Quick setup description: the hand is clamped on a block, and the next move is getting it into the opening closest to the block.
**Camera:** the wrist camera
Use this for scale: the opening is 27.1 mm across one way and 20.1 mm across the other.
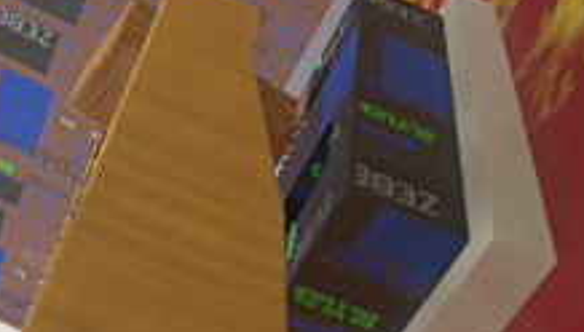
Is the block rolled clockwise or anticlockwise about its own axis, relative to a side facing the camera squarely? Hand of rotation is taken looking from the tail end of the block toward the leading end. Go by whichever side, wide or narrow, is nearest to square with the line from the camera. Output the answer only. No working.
Clockwise
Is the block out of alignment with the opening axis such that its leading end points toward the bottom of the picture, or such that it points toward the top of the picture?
Down
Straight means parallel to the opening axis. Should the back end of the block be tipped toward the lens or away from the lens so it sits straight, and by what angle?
Away from the lens, 10°
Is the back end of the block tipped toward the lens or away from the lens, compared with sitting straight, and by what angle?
Toward the lens, 10°
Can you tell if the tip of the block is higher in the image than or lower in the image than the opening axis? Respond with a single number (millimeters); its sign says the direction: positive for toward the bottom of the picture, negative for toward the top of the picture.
-4
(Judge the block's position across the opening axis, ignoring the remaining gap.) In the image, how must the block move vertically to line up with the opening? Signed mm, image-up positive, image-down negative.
-4 mm
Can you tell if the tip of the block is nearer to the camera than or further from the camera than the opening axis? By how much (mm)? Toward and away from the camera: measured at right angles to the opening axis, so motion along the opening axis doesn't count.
Can't tell exactly from this view: probably between 5 mm nearer and 8 mm further. A closer look or another angle would help.
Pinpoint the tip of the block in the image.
(264, 152)
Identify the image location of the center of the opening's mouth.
(302, 187)
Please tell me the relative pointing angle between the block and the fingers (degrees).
90 degrees
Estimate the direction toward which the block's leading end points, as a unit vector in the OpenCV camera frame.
[0.78, 0.55, 0.30]
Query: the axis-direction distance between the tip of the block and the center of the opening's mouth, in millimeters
10 mm
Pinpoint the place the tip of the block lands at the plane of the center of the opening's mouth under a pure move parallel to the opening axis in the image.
(305, 170)
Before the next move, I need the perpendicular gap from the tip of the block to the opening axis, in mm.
6 mm
